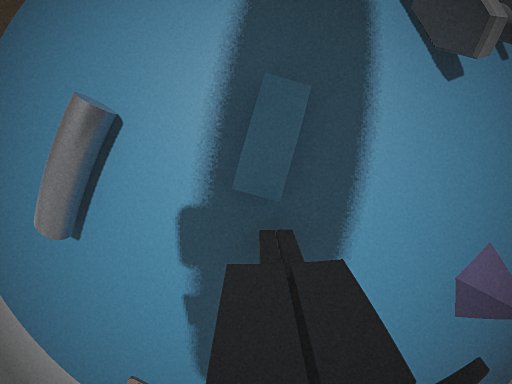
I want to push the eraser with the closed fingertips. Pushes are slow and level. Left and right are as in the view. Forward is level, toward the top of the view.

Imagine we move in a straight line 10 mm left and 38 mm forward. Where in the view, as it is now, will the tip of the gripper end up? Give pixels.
[254, 173]

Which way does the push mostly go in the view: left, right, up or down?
up

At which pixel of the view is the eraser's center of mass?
[271, 136]

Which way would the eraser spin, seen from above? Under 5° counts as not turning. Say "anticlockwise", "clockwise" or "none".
clockwise
